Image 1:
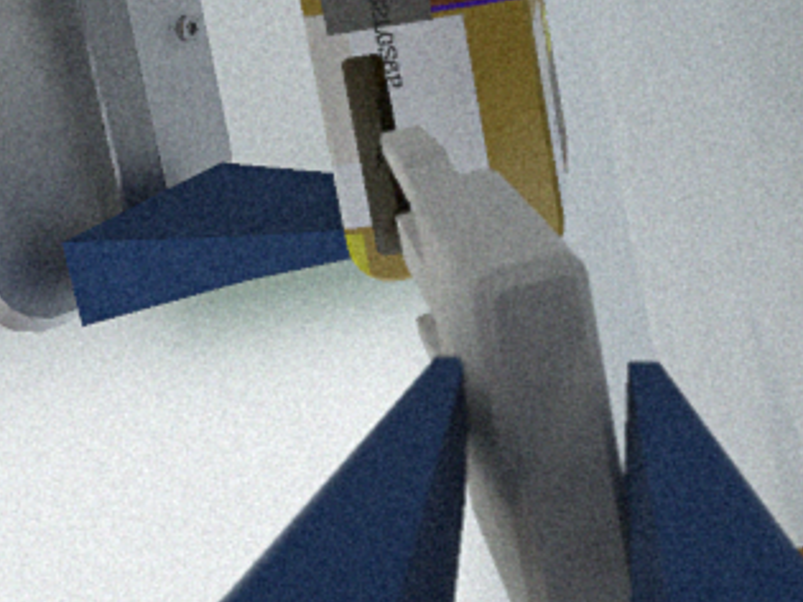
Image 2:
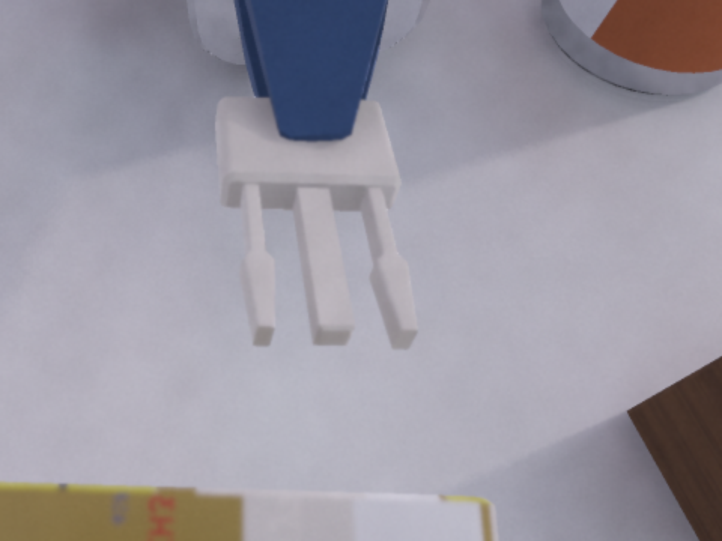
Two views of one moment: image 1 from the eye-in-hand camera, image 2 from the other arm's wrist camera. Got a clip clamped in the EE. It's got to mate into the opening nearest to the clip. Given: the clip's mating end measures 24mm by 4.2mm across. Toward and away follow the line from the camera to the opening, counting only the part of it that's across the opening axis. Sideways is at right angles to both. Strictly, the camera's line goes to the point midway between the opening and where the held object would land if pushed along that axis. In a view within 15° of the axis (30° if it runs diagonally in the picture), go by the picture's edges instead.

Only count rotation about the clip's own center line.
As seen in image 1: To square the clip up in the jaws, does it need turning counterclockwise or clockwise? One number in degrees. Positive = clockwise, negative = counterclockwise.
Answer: 11

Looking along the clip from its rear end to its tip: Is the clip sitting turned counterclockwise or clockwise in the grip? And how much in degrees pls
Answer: 11° counterclockwise

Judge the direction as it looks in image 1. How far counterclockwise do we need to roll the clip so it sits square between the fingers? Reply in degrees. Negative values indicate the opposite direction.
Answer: -11

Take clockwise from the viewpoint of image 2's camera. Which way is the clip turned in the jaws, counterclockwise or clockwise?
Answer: Clockwise
